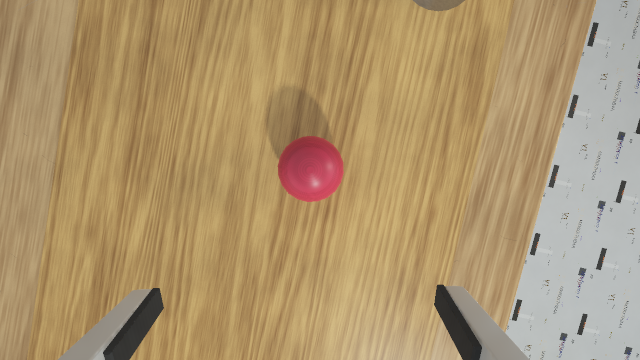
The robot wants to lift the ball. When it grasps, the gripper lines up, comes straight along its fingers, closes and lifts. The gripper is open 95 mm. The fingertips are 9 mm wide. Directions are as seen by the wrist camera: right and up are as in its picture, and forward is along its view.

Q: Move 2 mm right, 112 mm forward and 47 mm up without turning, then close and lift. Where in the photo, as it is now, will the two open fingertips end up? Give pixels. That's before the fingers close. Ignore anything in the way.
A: (247, 171) and (378, 170)

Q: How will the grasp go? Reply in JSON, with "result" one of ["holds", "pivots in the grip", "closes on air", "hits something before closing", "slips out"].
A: {"result": "holds"}

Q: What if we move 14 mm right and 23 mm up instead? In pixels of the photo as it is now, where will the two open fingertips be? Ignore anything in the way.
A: (201, 230) and (473, 227)

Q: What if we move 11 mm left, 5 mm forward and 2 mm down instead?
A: (138, 298) and (398, 295)
